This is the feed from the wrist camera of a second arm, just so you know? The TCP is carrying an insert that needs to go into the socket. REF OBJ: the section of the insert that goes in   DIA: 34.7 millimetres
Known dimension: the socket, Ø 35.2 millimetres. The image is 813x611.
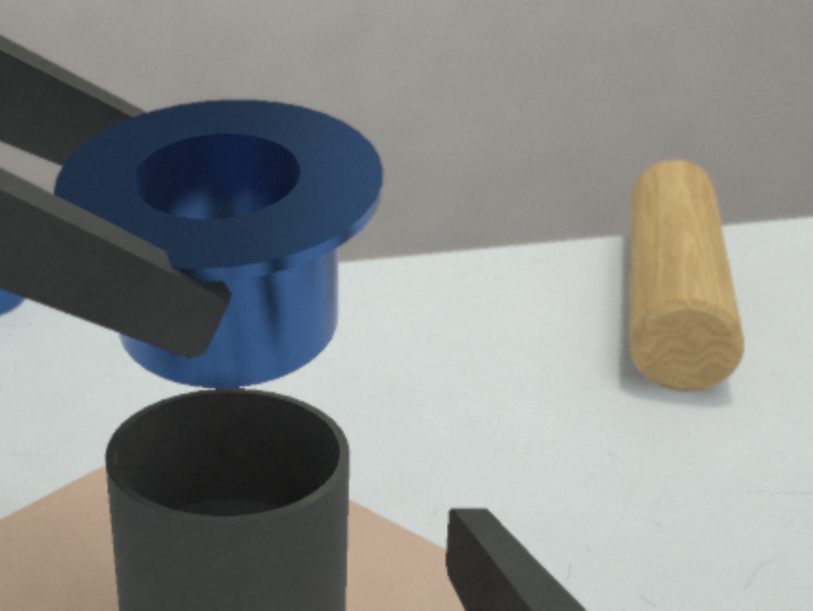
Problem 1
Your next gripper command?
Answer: Tilt the insert's top 2.0 degrees to the right and 12.0 degrees further from the camera, pivoting on its bottom. Shift the insert 0.7 mm to the left and 9.7 mm nearer to the camera. Then slide it straight in.
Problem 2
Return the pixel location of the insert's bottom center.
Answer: [227, 314]
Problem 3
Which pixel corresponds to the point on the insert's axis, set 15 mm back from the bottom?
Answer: [221, 235]
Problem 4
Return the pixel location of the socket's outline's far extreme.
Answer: [225, 392]
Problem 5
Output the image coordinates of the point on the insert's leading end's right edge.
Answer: [337, 308]
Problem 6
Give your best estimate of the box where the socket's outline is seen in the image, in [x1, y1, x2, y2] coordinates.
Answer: [114, 392, 339, 515]
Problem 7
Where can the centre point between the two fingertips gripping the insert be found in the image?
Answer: [240, 259]
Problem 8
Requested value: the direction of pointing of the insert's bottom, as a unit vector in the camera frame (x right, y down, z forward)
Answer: [0.08, 0.79, 0.61]
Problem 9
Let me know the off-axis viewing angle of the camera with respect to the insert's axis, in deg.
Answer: 52.4 degrees
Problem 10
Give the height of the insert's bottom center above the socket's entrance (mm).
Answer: 18.5 mm
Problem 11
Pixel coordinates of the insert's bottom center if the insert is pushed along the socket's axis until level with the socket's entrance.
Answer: [230, 416]
